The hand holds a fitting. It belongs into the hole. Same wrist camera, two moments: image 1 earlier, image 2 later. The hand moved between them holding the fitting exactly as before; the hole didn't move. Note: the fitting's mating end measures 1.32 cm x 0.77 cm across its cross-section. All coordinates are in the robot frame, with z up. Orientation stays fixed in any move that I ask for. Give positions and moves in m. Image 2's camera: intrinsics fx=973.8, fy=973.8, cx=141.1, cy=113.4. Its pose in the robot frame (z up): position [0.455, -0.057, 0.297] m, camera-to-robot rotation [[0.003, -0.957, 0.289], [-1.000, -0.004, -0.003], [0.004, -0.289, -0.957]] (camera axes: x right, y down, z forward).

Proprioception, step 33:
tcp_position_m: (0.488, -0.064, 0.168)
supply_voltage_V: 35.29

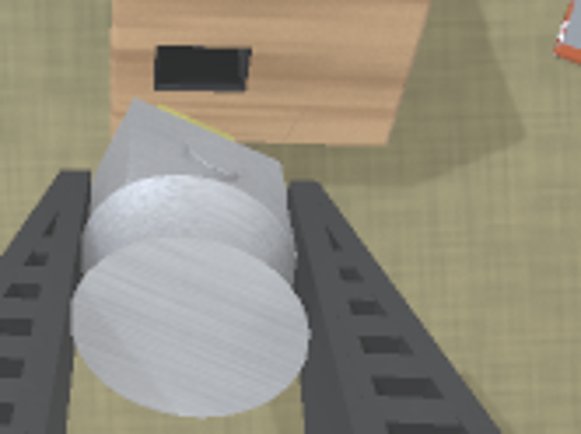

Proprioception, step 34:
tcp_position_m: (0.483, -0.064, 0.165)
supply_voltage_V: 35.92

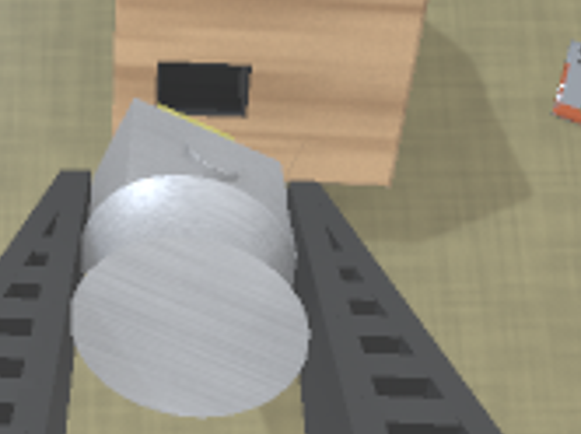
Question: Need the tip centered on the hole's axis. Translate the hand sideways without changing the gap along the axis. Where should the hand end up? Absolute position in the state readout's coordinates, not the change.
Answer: (0.483, -0.067, 0.165)

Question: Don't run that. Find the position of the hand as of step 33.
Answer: (0.488, -0.064, 0.168)
